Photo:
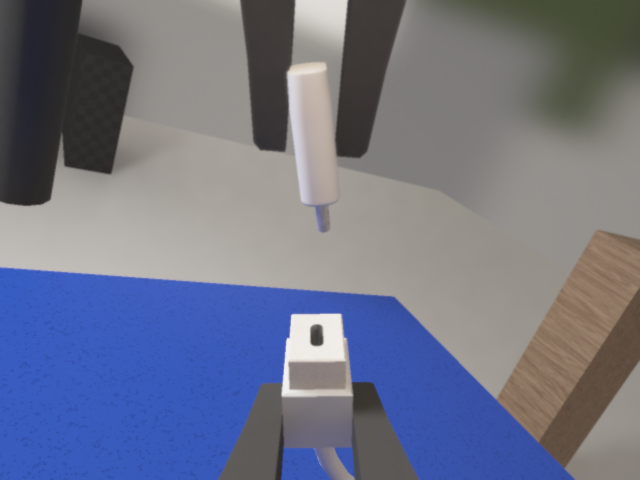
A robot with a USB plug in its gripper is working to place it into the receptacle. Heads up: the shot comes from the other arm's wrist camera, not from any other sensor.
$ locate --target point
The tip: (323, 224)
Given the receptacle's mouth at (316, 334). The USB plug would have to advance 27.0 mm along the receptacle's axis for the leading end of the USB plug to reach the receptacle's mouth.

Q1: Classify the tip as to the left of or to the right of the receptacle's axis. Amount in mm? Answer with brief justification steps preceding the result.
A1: Tip at (323, 224), receptacle at (316, 334)
Gap along the axis ≈ 27.0 mm
Pushed straight in, it lands at (324, 332)
Its miss has a component of 7.2 px to the right
Scale that way ≈ 4.36 px/mm
Offset = 7.2 / 4.36 = 1.7 mm
Answer: 1.7 mm right
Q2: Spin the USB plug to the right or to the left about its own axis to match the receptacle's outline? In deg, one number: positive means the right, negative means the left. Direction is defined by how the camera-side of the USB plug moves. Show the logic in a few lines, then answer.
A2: Across its tip, its midline runs from (317, 224) to (329, 223)
Matched to the receptacle, that would run from (317, 224) to (329, 223)
So it's rolled about 0°
Answer: 0
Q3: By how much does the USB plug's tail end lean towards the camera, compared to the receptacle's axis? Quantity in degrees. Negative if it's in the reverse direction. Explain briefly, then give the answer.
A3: If it were straight, the USB plug would be seen about 68° from end-on
It's seen about 65° from end-on
Its tail end leans 68 - 65 = 3° nearer to the camera, so its tip points further from the camera
Answer: 3
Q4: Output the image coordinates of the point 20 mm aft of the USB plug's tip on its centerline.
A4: (313, 128)
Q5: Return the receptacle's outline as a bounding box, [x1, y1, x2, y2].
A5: [310, 324, 323, 346]
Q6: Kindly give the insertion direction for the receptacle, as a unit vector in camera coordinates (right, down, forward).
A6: [0.00, 0.91, 0.41]
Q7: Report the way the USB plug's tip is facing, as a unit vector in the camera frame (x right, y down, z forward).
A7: [0.10, 0.89, 0.45]
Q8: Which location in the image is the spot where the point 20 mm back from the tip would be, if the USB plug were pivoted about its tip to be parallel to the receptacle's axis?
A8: (323, 127)
